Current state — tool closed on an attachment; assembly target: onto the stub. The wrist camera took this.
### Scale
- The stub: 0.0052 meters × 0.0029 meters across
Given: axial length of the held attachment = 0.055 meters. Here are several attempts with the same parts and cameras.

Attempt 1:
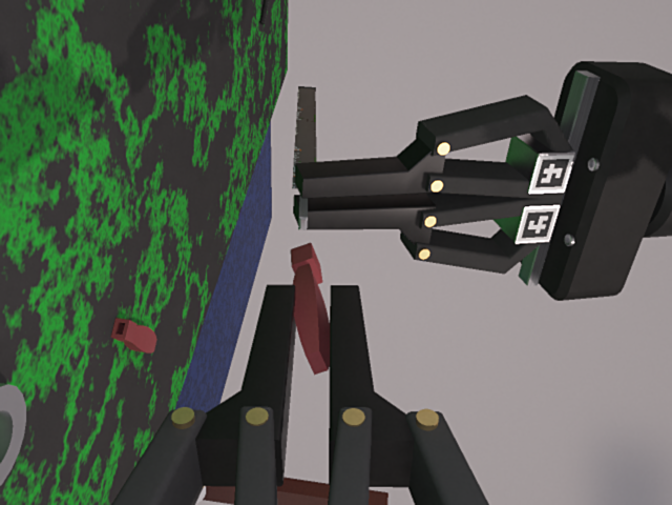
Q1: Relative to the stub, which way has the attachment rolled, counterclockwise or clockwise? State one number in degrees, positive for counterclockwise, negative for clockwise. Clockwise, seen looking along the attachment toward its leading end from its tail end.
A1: 23
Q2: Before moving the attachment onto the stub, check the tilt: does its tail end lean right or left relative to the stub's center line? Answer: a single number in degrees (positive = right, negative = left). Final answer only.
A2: 3
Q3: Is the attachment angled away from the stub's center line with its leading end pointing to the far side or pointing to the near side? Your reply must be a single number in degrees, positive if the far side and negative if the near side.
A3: 2
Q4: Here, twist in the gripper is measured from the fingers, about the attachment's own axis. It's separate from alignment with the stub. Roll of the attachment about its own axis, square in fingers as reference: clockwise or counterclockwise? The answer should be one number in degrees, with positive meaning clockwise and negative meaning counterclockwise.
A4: -19
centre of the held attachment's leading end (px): [305, 257]

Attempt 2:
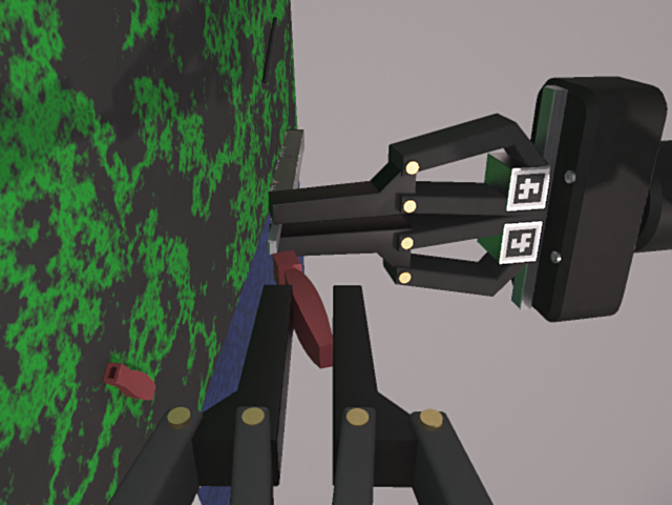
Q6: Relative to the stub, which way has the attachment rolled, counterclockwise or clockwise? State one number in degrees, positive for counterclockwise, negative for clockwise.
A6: 2
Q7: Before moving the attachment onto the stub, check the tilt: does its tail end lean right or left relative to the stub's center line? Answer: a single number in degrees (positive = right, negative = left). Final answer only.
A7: 15
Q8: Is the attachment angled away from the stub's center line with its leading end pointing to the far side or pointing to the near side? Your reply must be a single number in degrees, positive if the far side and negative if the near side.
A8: 3
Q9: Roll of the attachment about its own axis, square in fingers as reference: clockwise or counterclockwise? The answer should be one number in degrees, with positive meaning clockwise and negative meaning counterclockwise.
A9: -2
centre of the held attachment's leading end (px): [284, 264]

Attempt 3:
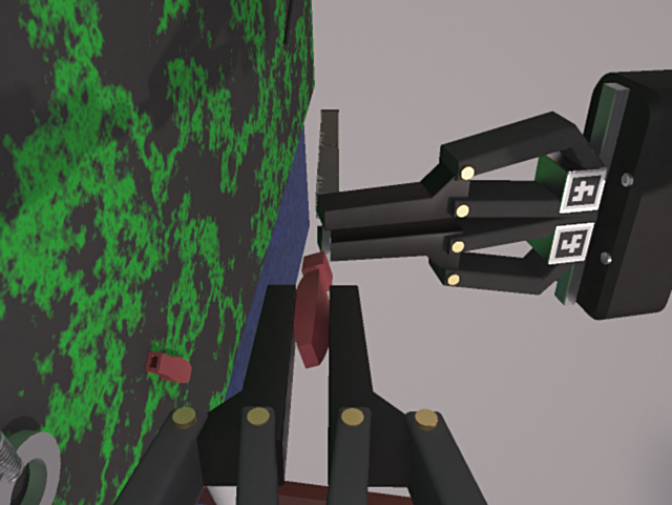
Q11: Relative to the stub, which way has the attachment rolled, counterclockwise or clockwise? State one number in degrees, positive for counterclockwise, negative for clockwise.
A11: 18
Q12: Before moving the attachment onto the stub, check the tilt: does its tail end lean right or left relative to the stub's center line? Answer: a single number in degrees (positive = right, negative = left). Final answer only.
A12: -1
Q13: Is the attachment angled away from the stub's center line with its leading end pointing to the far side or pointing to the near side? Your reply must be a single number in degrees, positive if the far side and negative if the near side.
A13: 7
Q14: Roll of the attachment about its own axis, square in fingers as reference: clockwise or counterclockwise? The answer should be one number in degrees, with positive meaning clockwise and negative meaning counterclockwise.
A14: -18
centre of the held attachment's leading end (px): [318, 265]

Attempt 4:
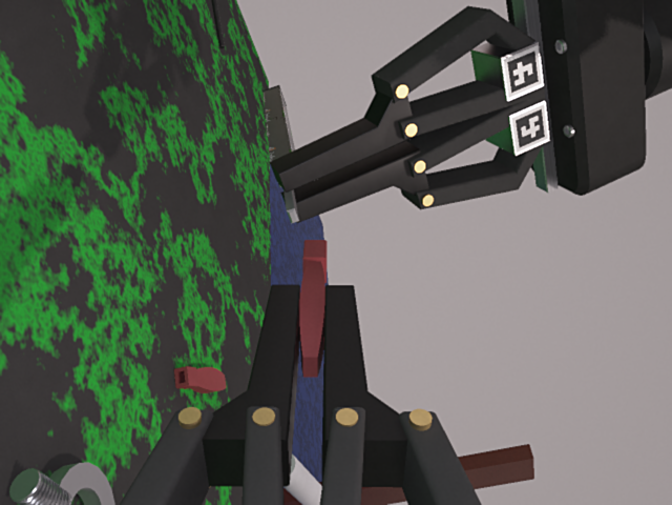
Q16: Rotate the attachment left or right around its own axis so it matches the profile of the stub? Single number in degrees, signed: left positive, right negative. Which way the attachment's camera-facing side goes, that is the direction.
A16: 17
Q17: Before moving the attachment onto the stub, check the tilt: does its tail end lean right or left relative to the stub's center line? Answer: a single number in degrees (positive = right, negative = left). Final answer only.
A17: -7
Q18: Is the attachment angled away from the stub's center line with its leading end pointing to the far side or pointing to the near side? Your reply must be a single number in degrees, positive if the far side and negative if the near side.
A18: -1
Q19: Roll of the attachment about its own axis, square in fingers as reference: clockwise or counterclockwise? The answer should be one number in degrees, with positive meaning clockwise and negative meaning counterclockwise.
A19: 0
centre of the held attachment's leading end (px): [315, 252]

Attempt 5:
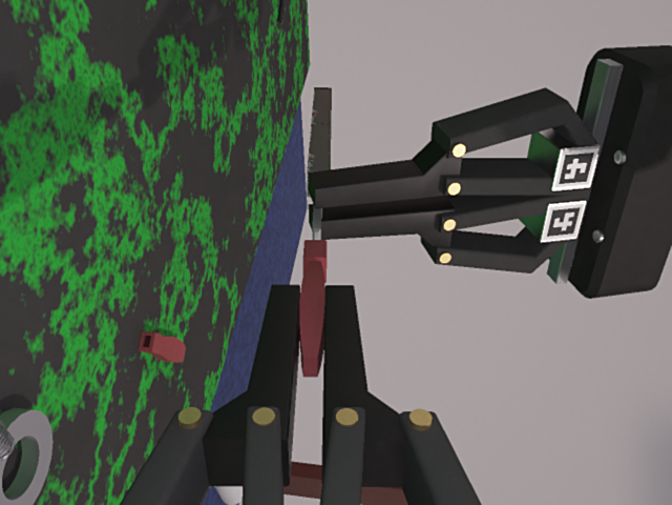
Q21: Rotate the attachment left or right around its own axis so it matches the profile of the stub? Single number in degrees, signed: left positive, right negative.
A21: 0
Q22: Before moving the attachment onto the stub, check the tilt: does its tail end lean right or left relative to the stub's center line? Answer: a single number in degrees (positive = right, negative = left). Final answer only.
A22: 0
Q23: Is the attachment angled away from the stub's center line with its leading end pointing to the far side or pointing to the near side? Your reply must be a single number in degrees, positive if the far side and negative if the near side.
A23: 0
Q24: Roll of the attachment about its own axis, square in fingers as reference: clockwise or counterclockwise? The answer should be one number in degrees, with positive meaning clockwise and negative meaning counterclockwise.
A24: 0
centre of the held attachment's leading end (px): [315, 252]

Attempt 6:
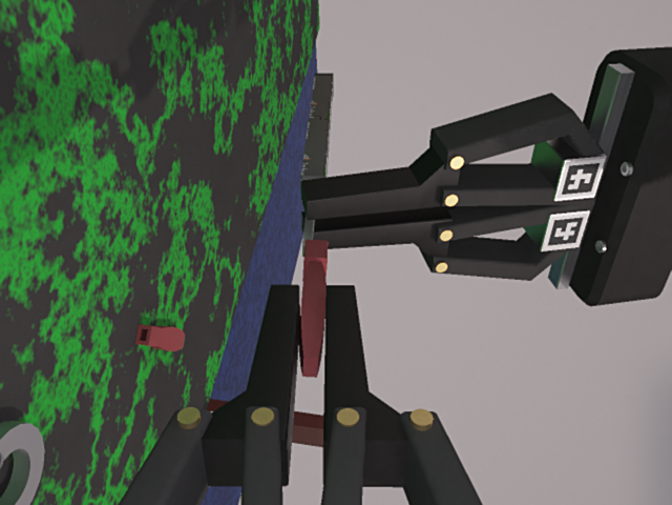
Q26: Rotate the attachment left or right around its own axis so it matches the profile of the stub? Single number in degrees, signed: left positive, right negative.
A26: 4
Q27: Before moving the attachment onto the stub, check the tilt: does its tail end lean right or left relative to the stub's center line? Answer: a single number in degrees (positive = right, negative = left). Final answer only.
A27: 1
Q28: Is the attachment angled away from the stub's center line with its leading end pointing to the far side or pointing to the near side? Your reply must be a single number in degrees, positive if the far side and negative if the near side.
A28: 5
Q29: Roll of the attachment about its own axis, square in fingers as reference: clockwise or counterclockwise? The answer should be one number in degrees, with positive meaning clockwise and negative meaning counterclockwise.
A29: 4
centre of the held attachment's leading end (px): [315, 252]
